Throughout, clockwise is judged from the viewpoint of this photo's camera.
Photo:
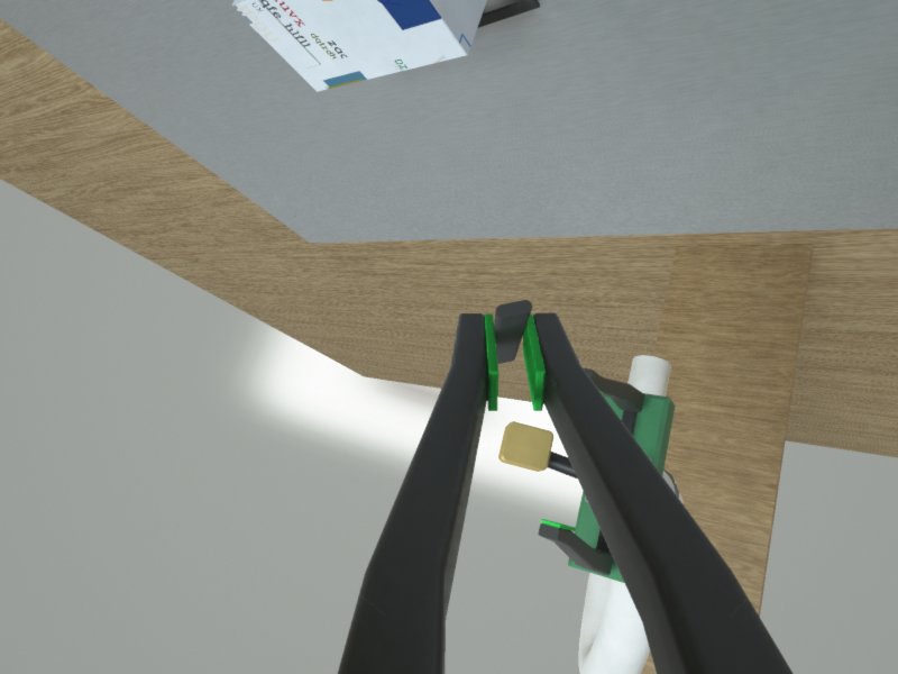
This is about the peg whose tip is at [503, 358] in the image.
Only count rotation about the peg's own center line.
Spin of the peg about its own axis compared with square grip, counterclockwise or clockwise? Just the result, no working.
Counterclockwise
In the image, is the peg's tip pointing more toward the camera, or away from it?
Away
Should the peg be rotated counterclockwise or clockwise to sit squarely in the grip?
Clockwise
